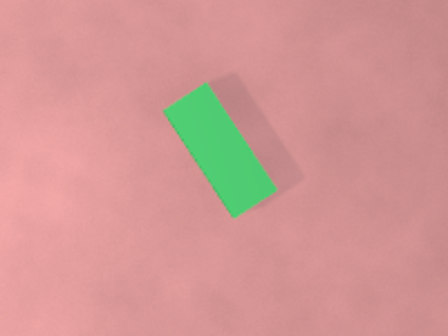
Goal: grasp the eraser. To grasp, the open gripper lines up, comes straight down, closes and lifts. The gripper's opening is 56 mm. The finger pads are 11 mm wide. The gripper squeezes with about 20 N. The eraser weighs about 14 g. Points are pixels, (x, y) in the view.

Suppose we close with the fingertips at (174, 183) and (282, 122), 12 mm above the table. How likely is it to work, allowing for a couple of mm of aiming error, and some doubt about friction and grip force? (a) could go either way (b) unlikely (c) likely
a
